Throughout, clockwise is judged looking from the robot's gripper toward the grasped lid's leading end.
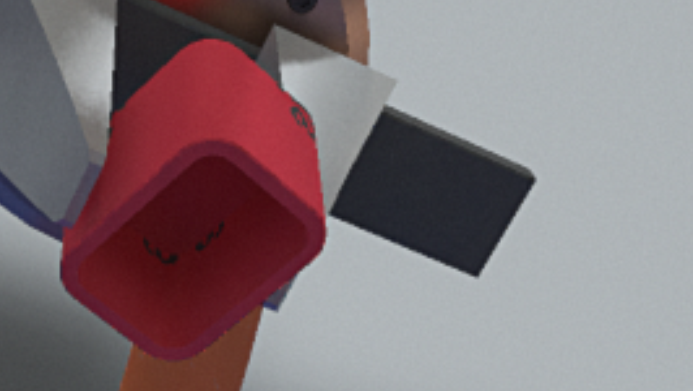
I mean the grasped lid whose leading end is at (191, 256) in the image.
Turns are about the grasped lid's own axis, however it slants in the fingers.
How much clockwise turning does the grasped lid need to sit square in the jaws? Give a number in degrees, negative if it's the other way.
18
